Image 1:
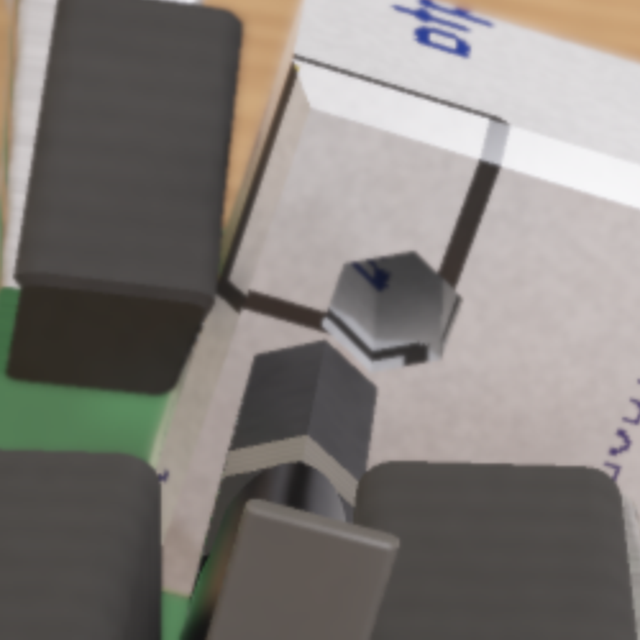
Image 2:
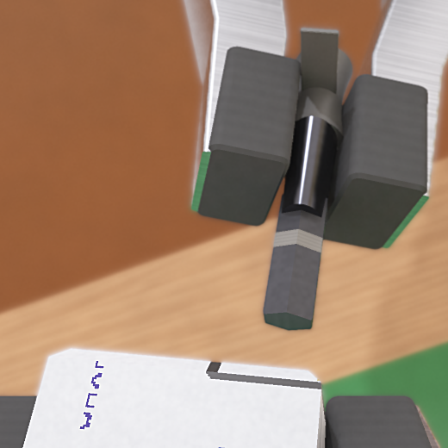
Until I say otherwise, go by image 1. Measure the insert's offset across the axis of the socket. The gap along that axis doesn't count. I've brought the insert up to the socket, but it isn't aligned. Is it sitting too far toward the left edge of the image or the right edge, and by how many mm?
The left edge, 3.7 mm
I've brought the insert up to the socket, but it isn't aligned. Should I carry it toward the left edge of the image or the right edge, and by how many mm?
The right edge, 3.7 mm
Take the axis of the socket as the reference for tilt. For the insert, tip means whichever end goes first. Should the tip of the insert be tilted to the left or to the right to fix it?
The tip should be tilted to the left.
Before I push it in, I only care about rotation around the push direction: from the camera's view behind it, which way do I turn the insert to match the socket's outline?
Clockwise
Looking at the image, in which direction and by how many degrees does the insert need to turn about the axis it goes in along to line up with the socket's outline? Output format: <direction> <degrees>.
clockwise 2.6
